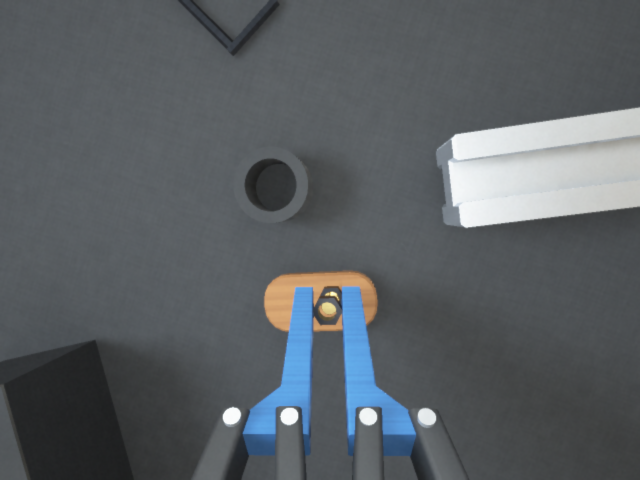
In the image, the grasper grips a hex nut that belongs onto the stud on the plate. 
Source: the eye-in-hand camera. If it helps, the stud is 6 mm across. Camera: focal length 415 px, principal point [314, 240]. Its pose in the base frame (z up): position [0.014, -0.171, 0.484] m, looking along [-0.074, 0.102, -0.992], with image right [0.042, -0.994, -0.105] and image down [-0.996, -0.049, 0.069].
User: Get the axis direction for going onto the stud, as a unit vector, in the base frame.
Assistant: [0.00, 0.00, -1.00]

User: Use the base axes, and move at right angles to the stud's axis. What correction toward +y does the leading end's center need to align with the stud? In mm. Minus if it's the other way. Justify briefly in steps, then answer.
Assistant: Move to the right ≈ 0.2 mm, along [0.04, -1.00, 0.00]
Move toward the bottom of the picture ≈ 0.0 mm, along [-1.00, -0.04, 0.00]
y: 0.2 × -1.0 + 0.0 × -0.04 = -0.2 mm
Final answer: -0.2

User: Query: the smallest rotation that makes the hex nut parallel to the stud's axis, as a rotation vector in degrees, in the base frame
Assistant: [0, 0, 0]
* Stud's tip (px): [329, 307]
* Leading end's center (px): [328, 308]
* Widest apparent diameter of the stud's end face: 16 px
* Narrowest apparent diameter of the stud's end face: 15 px
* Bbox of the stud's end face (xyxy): [321, 299, 336, 314]
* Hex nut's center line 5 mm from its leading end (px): [327, 311]
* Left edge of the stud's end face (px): [321, 306]
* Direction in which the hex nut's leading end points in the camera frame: [0.11, -0.07, 0.99]

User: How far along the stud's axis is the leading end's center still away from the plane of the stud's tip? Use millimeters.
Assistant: Can't tell exactly from nearly end-on: probably 0 to 10 mm. A look from the side would help.
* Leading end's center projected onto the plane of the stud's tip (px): [328, 307]
